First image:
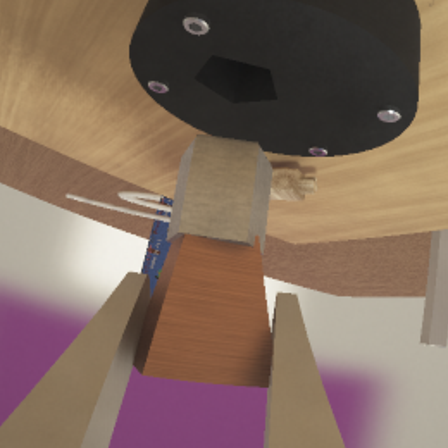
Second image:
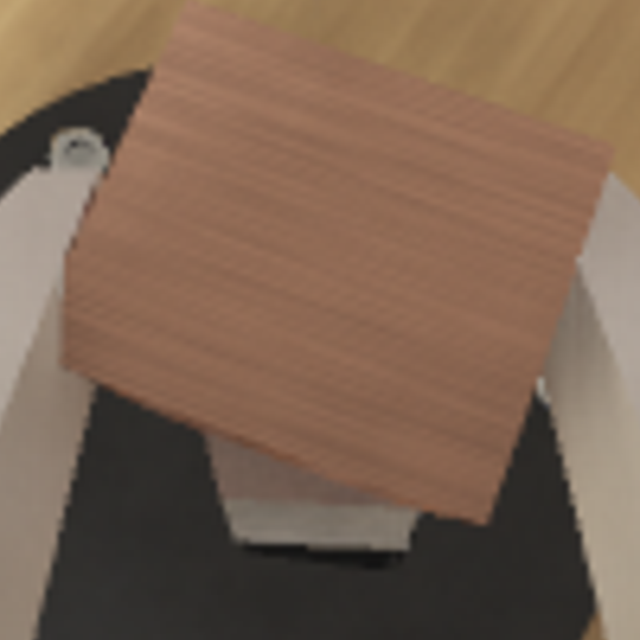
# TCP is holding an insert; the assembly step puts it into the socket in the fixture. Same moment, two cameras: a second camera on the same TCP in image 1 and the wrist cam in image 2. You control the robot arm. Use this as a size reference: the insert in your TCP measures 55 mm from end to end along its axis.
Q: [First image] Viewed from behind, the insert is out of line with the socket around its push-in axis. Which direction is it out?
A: Counterclockwise
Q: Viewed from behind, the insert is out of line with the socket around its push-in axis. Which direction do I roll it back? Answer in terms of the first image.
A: Clockwise
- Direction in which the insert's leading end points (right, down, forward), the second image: [0.00, 0.45, 0.89]
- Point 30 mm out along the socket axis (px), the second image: [365, 397]
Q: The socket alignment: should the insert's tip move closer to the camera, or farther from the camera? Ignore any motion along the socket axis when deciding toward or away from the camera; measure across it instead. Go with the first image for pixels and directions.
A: Farther
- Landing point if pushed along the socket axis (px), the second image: [306, 480]
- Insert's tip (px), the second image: [325, 436]
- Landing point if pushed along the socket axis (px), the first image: [246, 80]
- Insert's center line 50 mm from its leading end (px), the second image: [328, 273]
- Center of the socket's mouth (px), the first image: [236, 82]
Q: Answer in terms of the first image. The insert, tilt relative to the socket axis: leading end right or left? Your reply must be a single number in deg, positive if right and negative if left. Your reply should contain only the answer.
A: -4.8
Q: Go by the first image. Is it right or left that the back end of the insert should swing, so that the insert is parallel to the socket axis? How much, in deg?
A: Left, 4.8°
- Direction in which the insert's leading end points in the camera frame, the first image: [0.09, -0.91, 0.41]
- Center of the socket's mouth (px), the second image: [333, 462]
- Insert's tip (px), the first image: [227, 153]
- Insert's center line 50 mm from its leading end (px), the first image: [200, 354]
